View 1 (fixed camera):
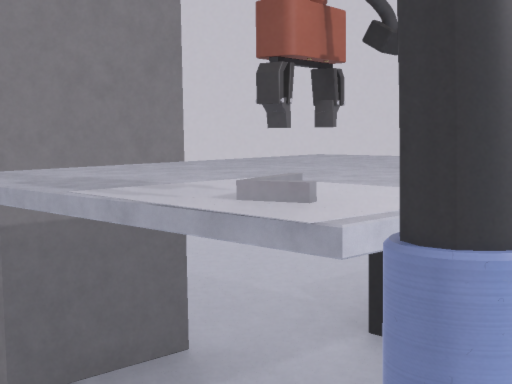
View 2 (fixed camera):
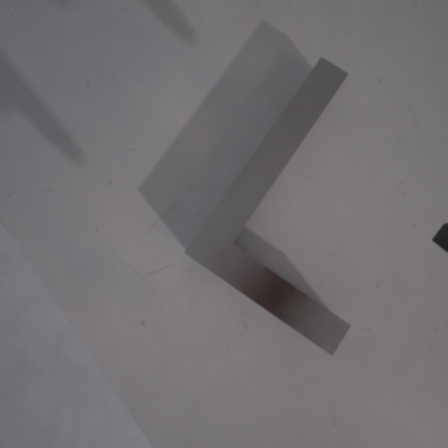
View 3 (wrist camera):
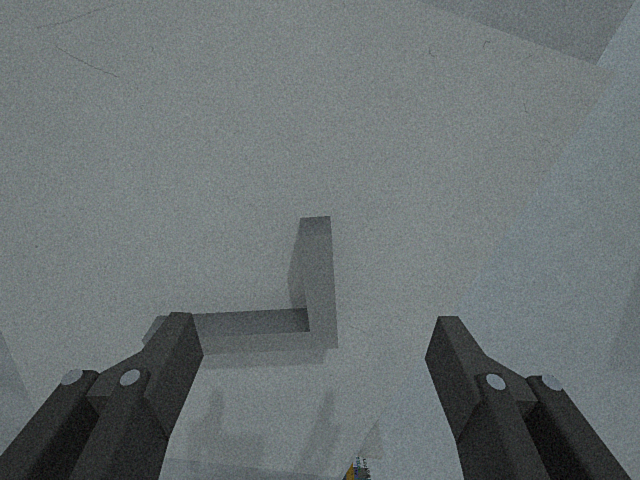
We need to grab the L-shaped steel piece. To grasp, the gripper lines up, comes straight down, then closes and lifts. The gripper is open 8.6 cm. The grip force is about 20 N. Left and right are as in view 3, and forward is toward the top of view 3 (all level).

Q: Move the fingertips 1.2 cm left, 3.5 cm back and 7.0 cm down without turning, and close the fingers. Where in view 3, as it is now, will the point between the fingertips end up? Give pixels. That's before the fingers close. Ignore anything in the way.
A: (298, 286)

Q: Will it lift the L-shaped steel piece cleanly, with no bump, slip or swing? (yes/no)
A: yes

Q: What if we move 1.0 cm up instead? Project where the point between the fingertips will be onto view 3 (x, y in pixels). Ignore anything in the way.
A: (314, 360)

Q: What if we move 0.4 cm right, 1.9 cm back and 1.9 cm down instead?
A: (325, 332)
